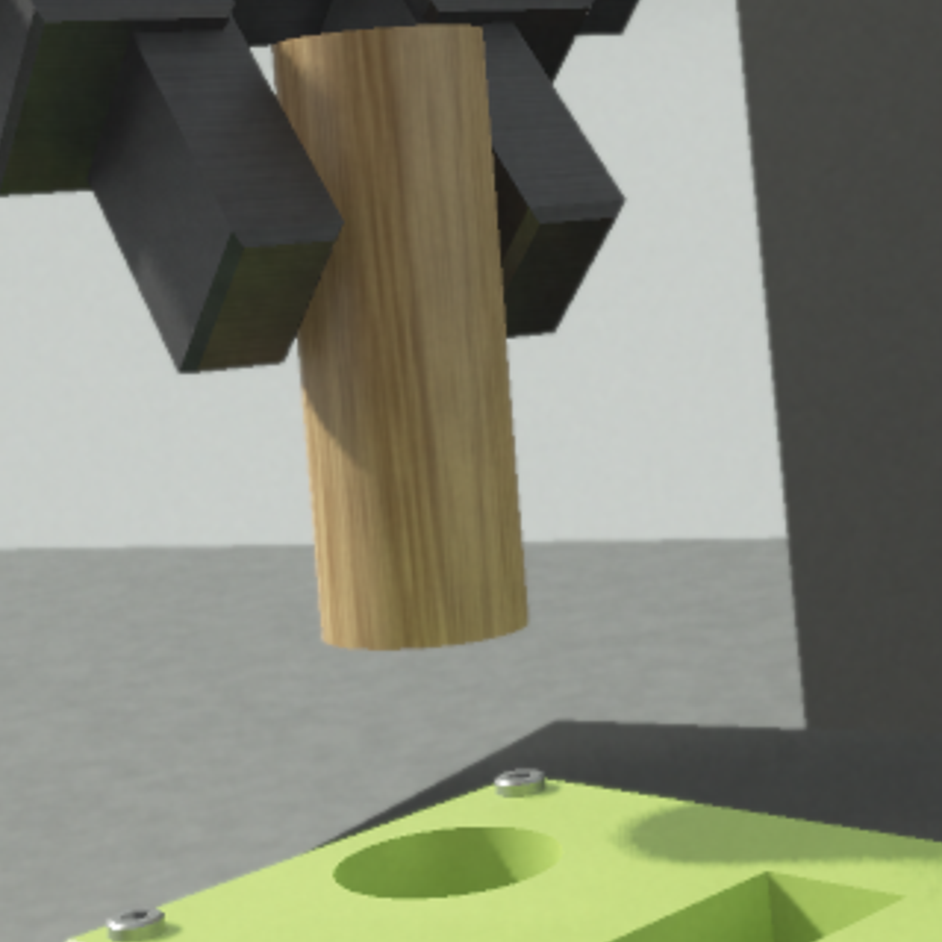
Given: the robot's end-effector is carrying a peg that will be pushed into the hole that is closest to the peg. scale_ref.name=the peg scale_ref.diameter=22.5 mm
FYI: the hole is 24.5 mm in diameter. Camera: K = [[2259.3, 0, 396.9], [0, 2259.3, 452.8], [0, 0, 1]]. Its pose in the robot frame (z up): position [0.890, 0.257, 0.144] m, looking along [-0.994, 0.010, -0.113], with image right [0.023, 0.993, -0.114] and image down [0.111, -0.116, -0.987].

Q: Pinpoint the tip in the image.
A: (425, 629)
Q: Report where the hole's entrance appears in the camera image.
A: (447, 861)
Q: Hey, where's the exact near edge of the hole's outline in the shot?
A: (451, 896)
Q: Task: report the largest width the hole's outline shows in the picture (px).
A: 230 px
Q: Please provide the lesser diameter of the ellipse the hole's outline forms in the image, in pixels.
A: 68 px
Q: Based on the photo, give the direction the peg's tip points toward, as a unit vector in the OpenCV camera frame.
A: [0.08, 0.99, 0.09]
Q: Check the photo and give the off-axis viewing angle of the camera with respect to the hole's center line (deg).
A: 73 deg
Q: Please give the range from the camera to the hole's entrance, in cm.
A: 24.3 cm
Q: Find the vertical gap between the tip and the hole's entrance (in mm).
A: 23.1 mm
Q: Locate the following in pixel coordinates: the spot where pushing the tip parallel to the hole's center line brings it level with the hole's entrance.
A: (449, 835)
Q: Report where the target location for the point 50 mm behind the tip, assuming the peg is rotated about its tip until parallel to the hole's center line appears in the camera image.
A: (373, 168)
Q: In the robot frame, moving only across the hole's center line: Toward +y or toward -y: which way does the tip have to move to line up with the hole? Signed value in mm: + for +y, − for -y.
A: -0.6
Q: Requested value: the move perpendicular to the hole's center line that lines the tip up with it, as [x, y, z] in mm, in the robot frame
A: [9.6, -0.6, 0.0]
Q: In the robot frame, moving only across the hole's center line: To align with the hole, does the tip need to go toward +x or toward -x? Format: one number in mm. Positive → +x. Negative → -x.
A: +9.6
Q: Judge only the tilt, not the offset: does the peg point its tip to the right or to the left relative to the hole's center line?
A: Left
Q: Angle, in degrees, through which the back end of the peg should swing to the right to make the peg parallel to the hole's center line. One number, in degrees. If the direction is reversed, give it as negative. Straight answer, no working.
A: -2
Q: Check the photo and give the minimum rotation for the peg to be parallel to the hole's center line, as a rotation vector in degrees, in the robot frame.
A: [2, 1, 0]
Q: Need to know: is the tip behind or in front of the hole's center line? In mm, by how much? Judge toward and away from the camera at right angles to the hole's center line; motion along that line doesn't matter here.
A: Behind, 9.6 mm
